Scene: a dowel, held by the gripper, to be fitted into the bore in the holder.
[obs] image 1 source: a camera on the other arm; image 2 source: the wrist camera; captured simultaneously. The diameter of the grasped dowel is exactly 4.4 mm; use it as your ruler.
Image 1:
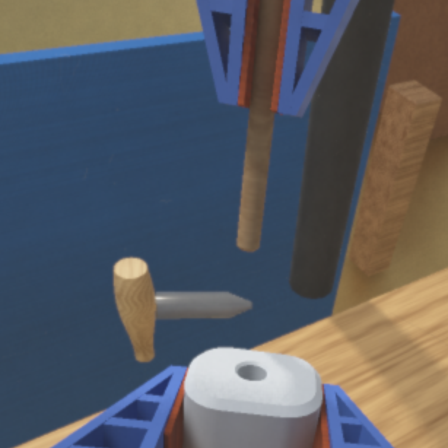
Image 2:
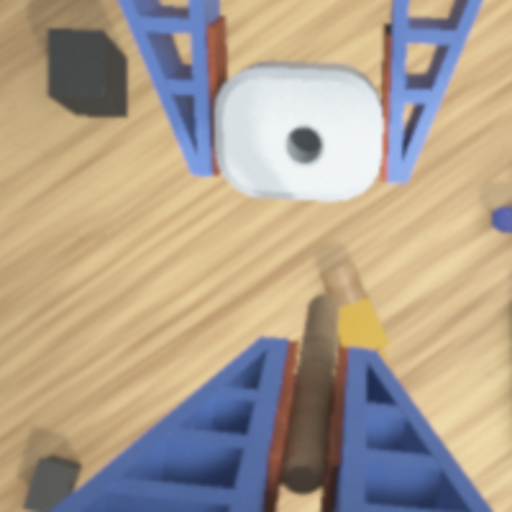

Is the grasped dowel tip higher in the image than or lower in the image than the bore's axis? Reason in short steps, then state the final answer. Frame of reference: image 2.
Tip at [323, 307], bore at [303, 145]
Gap along the axis ≈ 15.0 mm
Pushed straight in, it lands at [327, 276]
Its miss has a component of 131.2 px down in the image
Scale that way ≈ 6.63 px/mm
Offset = 131.2 / 6.63 = 19.8 mm
=> Lower

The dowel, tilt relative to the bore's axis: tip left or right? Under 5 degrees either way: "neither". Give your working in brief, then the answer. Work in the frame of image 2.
Tip at [323, 307]
30 mm back along its center line: [310, 408]
If it were straight, that would be at [313, 395]
The difference has a component of 2.7 px left
At about 9.33 px/mm, that's 2.7 / 9.33 = 0.3 mm
Its back end leans asin(0.3 / 30) = 1° that way, so its tip points right
=> neither

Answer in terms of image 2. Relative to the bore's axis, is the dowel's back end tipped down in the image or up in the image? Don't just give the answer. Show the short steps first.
Tip at [323, 307]
30 mm back along its center line: [310, 408]
If it were straight, that would be at [313, 395]
The difference has a component of 13.4 px down in the image
At about 8.52 px/mm, that's 13.4 / 8.52 = 1.6 mm
Its back end leans asin(1.6 / 30) = 3° that way, so its tip points up in the image
=> Down
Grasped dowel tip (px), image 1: [247, 249]
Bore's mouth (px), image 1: [252, 370]
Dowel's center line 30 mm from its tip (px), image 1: [266, 74]
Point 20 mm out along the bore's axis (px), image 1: [264, 266]
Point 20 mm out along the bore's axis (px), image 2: [293, 169]
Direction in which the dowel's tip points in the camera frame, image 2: [-0.04, -0.39, 0.92]
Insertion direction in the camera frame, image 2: [-0.05, -0.34, 0.94]
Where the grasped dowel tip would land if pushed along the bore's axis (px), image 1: [241, 317]

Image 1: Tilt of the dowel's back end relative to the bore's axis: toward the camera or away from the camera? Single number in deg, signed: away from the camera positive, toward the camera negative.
3

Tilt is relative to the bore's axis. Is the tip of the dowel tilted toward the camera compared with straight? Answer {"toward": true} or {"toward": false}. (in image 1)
{"toward": true}
